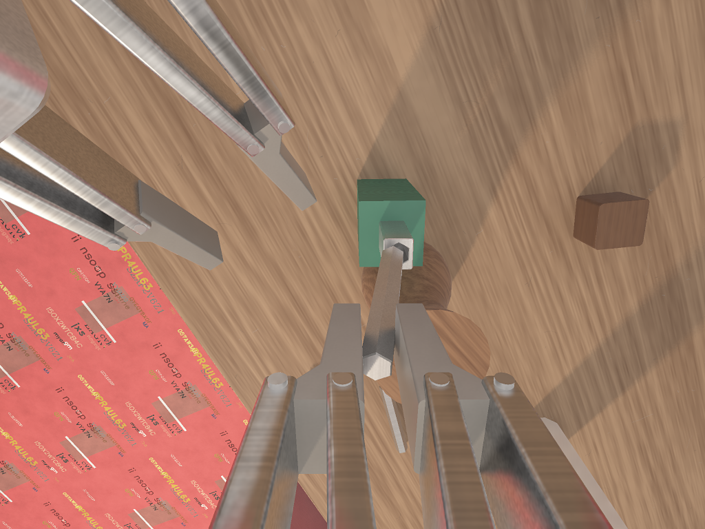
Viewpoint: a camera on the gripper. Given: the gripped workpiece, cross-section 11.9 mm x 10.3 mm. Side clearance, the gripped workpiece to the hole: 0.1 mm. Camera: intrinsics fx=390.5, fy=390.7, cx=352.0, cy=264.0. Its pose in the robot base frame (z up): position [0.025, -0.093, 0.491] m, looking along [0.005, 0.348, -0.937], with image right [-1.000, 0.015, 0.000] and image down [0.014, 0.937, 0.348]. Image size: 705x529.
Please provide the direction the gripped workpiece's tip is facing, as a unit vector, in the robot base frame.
[-0.16, -0.12, -0.98]

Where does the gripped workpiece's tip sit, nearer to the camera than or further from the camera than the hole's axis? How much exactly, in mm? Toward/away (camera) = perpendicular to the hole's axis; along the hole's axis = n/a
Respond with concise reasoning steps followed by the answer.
Tip at (392, 256), hole at (398, 254)
Gap along the axis ≈ 3.0 mm
Pushed straight in, it lands at (392, 254)
Its miss has a component of 2.2 px nearer to the camera
Scale that way ≈ 1.86 px/mm
Offset = 2.2 / 1.86 = 1.2 mm
Final answer: Nearer, 1.2 mm

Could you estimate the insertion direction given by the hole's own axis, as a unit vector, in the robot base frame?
[0.00, 0.00, -1.00]

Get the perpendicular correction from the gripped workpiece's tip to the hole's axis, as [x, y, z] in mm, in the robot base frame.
[-3.1, 0.2, 0.0]

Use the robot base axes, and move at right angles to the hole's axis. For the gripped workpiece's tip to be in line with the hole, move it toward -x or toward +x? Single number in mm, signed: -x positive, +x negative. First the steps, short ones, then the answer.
Move to the right ≈ 2.9 mm, along [-0.95, -0.31, 0.00]
Move further from the camera ≈ 1.2 mm, along [-0.31, 0.95, 0.00]
x: 2.9 × -0.95 + 1.2 × -0.31 = -3.1 mm
Final answer: 3.1

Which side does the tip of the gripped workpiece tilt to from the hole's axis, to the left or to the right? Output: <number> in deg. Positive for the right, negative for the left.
11

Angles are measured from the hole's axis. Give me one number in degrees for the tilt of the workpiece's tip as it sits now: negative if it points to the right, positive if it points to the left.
-11°

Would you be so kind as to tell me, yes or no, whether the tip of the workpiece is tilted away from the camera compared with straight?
No

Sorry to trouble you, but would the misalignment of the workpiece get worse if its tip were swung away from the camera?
No
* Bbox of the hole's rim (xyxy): [387, 243, 408, 265]
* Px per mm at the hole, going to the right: 2.0
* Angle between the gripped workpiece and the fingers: 12°
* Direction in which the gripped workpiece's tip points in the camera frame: [0.16, -0.46, 0.87]
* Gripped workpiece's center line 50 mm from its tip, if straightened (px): (405, 299)
